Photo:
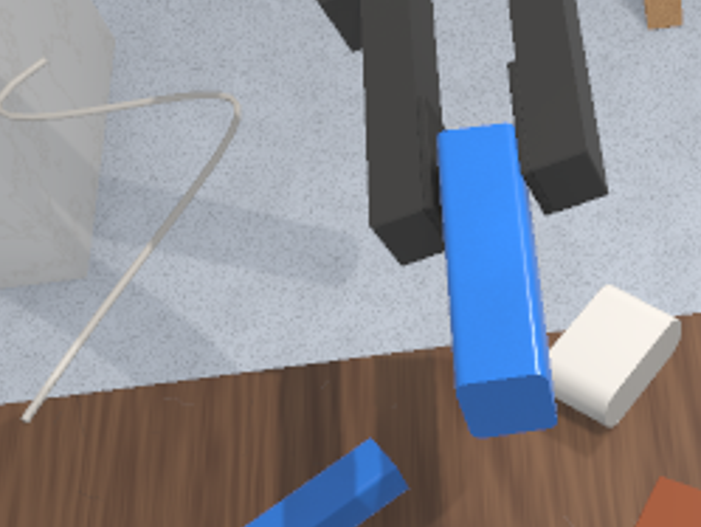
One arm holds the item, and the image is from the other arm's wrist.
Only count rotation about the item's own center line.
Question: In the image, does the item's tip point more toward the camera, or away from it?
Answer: Toward
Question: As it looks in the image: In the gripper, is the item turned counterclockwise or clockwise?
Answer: Clockwise
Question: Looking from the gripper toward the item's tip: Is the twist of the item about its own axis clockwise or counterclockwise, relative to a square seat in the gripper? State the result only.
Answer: Counterclockwise
